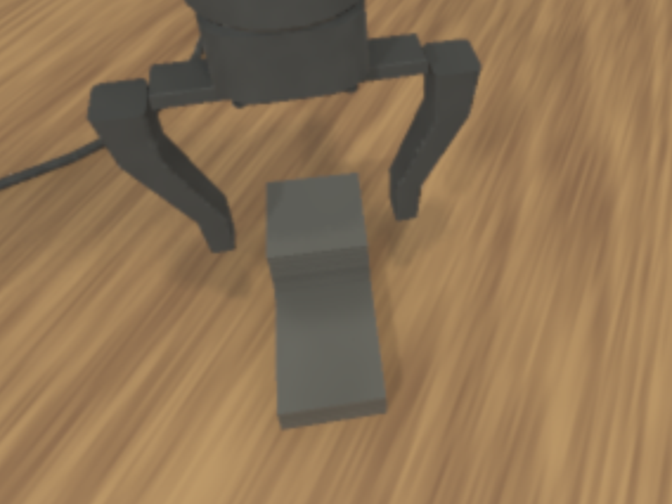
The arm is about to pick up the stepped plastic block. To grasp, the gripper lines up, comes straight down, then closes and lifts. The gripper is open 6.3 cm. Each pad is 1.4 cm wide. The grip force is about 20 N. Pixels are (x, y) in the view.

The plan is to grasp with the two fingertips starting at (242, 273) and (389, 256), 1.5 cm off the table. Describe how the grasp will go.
It's held firmly, and lifts cleanly.
